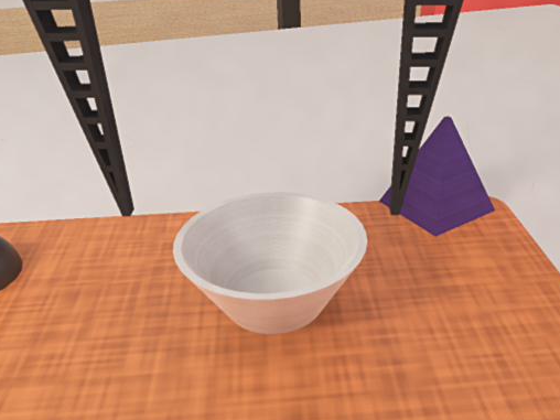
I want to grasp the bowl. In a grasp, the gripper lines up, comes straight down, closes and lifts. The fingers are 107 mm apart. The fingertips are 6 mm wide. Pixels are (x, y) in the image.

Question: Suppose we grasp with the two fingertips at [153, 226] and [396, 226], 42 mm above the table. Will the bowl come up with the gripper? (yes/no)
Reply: no
